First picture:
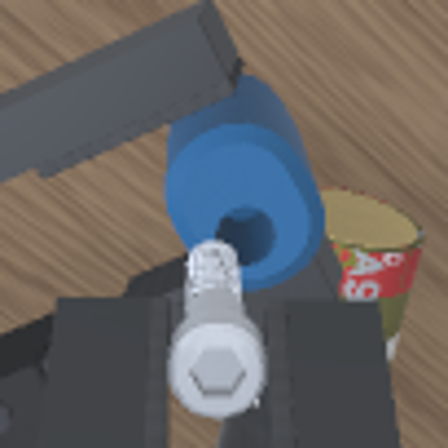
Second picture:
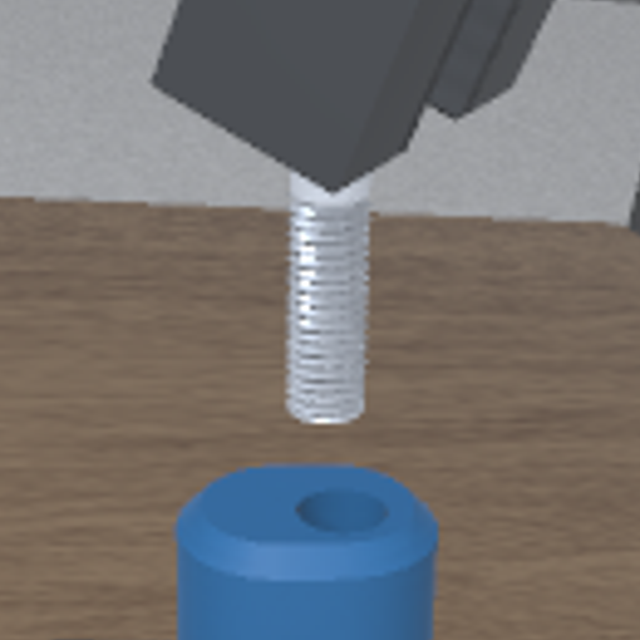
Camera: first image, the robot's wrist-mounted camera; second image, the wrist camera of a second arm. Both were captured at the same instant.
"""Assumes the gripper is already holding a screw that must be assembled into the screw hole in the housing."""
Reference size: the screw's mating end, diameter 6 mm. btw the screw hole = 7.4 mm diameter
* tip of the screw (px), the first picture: (212, 265)
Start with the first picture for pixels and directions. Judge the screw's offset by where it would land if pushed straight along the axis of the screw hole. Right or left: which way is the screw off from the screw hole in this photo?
It's off to the left.
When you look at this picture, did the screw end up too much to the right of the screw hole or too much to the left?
left
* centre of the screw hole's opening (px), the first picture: (245, 236)
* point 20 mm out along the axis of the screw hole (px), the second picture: (349, 276)
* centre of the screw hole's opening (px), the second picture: (342, 510)
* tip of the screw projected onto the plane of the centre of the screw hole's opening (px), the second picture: (322, 534)
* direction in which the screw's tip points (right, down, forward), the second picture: [-0.01, 0.93, 0.38]
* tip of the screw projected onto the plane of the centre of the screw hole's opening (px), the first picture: (211, 238)
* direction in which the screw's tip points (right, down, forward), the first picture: [-0.02, -0.14, 0.99]
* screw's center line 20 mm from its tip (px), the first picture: (215, 323)
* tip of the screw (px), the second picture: (325, 409)
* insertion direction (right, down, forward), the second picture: [-0.02, 0.92, 0.38]
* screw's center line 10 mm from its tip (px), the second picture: (328, 284)
